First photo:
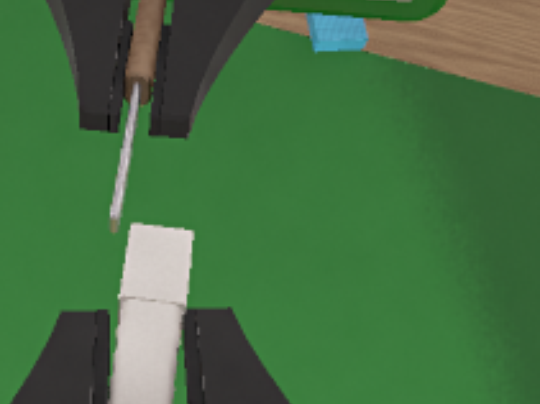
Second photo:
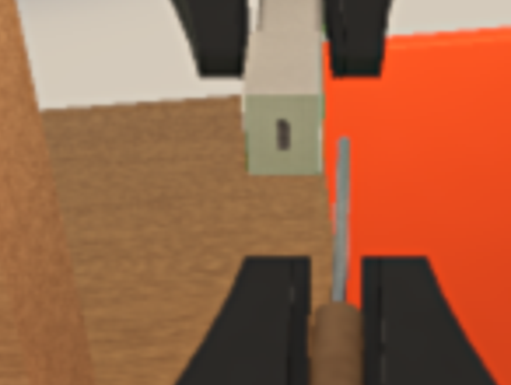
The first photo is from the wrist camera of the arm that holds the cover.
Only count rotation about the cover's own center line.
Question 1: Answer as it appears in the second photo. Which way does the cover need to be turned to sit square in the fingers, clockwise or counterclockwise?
Clockwise
